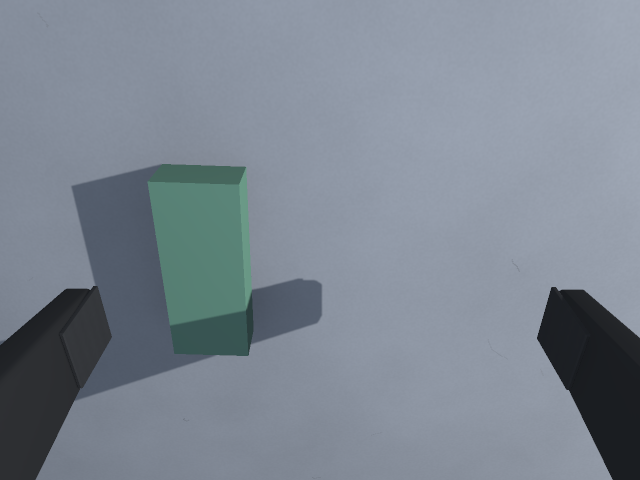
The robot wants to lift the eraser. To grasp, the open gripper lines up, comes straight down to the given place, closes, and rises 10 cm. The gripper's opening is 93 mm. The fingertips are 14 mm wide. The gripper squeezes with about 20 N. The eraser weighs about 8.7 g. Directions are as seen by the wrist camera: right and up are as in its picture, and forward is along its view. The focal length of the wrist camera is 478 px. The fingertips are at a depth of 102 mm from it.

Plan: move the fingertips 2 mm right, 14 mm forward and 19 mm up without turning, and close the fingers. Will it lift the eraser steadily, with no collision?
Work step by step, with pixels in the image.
Open fingertips: (140, 223) and (526, 224)
Their height above the table: 5 mm
Way in: clear.
The fingers overlap it by 5 mm from their tips.
Width at the pads: 26 mm
Once gripped, the pads press on it head-on.
Weight: about 8.7 g
Center of mass: (208, 266), 12 mm horizontally from the middle of where it's gripped
The pads can hold that.
Answer: Yes
